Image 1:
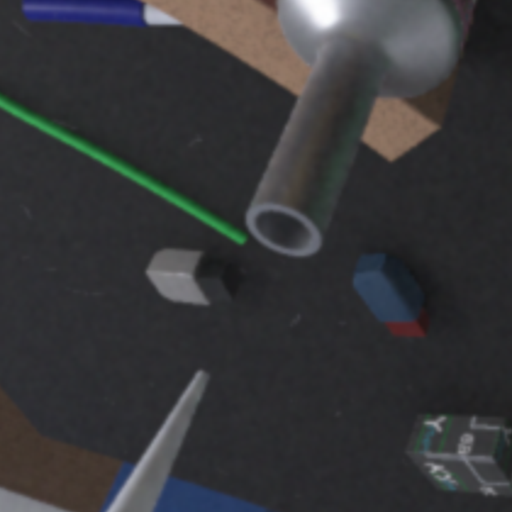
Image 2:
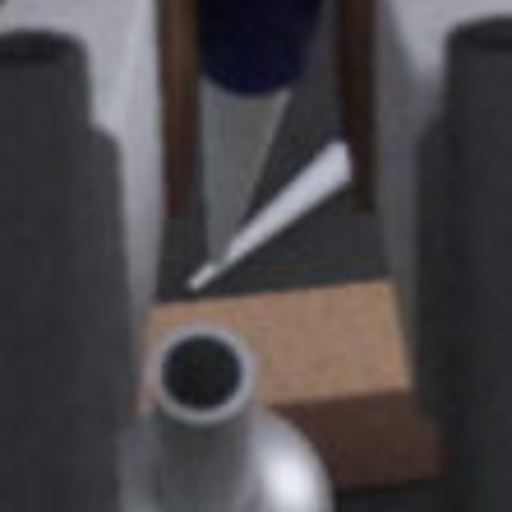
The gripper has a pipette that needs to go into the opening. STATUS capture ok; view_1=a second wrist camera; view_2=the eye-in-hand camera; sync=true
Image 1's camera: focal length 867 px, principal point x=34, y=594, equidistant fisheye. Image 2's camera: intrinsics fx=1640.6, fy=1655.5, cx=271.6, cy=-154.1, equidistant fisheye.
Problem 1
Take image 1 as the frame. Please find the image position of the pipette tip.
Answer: x=203, y=374

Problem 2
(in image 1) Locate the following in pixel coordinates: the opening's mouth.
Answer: x=283, y=230

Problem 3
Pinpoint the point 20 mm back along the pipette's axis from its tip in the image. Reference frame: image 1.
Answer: x=148, y=479

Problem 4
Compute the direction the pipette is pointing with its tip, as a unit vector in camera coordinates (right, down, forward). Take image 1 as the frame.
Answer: [0.48, -0.87, 0.16]

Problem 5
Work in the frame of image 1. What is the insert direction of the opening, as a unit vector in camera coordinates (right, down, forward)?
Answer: [0.43, -0.90, 0.10]

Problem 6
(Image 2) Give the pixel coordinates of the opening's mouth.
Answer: x=201, y=372

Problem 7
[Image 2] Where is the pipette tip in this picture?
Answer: x=217, y=260

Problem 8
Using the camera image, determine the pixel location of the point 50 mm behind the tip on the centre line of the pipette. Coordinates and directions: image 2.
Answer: x=254, y=20

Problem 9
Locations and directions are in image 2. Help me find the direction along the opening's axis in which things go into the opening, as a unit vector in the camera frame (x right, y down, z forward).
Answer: [-0.02, 0.64, 0.77]

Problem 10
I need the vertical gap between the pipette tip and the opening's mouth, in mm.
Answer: 31.7 mm

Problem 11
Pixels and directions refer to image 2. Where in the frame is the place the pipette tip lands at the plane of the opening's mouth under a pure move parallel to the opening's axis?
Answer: x=220, y=367

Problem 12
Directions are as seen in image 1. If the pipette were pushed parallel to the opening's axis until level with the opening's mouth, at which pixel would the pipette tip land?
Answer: x=270, y=223

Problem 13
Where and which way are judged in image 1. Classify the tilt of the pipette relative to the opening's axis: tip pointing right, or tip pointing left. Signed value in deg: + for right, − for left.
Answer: 3

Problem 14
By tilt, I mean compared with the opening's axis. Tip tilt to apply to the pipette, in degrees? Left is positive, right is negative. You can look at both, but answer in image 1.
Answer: +3°

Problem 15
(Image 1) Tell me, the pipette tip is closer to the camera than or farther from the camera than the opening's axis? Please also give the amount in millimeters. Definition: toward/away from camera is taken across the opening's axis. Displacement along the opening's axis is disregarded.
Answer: Closer, 0.3 mm

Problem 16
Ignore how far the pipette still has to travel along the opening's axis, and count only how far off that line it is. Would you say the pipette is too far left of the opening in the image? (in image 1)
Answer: Yes

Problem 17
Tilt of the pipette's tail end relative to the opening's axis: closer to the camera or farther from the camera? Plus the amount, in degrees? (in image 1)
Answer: Closer, 3 deg

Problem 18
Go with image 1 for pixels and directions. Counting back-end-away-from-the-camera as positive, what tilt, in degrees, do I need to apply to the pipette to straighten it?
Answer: 3 degrees
